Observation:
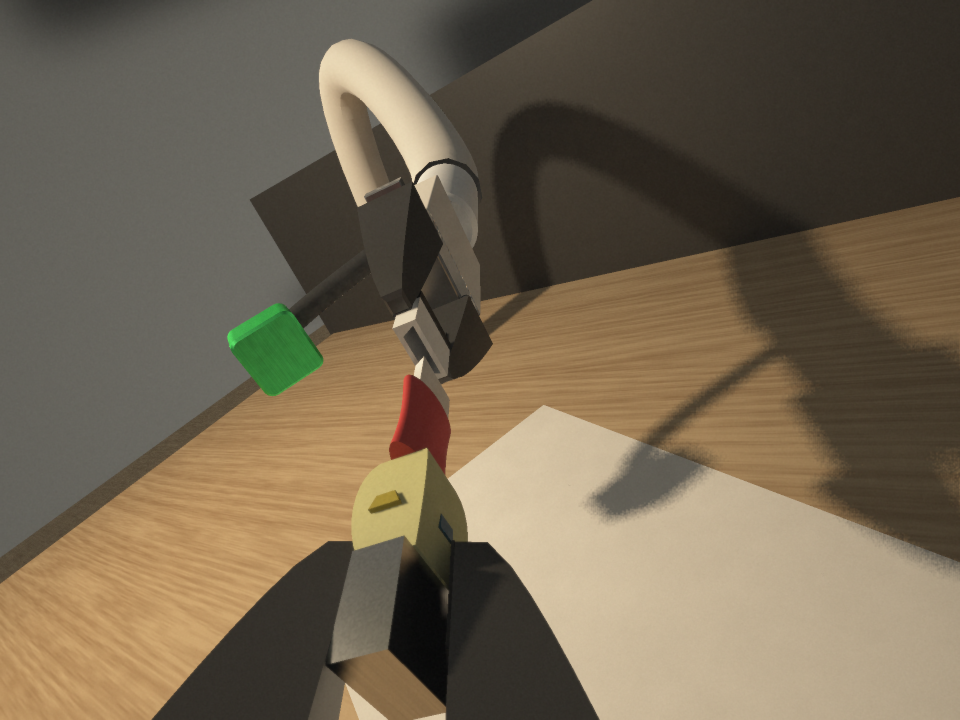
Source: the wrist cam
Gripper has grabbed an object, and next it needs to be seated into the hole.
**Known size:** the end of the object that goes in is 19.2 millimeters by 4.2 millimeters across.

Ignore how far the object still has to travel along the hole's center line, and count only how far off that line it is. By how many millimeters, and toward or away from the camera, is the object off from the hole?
6.6 mm away from the camera.
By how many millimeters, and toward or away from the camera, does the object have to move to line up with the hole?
6.6 mm toward the camera.
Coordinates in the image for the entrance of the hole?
[420, 352]
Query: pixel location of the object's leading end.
[431, 379]
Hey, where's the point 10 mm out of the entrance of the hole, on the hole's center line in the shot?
[417, 369]
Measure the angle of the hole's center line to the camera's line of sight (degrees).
32.2
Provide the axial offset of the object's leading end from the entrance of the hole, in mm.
5.0
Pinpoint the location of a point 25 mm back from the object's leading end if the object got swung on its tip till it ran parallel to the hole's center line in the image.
[425, 428]
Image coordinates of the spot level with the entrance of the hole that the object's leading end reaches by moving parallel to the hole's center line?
[432, 371]
